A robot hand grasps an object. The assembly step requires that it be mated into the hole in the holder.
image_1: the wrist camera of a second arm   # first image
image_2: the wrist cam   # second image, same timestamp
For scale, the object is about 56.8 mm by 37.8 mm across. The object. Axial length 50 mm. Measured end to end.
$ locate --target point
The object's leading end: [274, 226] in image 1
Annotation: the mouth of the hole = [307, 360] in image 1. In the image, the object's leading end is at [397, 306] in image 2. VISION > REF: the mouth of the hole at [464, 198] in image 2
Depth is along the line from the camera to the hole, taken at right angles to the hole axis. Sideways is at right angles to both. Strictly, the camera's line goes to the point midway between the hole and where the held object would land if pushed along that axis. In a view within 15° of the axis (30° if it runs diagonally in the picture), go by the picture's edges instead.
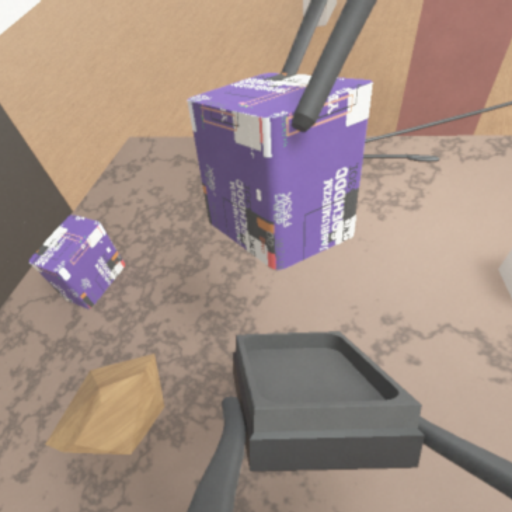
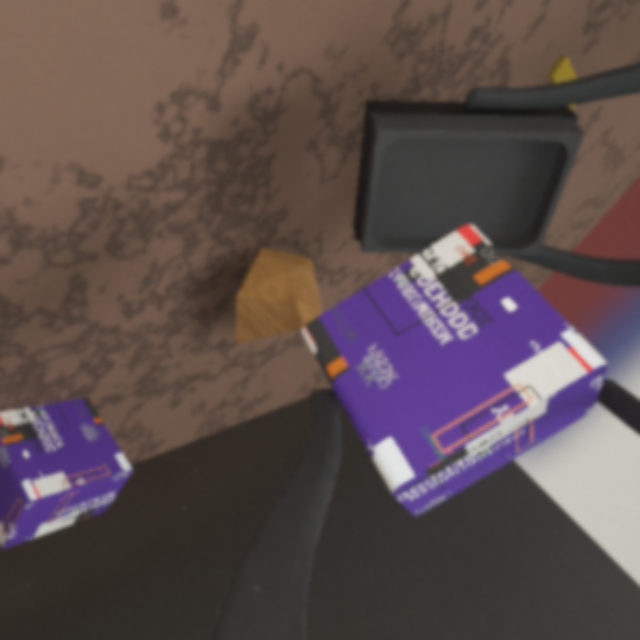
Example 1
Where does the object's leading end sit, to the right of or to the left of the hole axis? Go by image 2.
Left

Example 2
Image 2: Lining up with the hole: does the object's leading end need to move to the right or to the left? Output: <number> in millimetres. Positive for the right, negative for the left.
+31.2

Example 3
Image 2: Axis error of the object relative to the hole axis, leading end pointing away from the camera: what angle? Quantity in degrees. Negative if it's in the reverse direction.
-18

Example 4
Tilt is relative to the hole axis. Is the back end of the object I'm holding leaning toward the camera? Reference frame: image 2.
No.

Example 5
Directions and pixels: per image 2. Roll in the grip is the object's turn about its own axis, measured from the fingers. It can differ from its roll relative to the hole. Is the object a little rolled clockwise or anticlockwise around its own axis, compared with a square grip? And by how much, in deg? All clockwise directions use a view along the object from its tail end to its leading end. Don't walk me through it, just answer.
Anticlockwise, 19°

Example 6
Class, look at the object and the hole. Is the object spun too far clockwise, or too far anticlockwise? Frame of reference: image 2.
anticlockwise

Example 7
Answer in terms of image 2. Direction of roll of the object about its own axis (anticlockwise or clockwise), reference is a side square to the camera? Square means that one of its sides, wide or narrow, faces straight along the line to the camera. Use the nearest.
Clockwise

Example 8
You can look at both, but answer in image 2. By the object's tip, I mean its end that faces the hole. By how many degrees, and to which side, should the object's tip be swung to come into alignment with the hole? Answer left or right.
18 degrees, right
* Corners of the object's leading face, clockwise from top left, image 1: [205, 220], [272, 193], [358, 234], [276, 272]
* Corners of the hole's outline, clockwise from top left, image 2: [383, 137], [575, 140], [533, 250], [369, 247]
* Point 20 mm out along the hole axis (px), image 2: [478, 228]
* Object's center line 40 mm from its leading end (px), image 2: [477, 415]
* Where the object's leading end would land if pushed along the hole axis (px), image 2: [378, 217]
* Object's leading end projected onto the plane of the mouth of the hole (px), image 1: [271, 336]
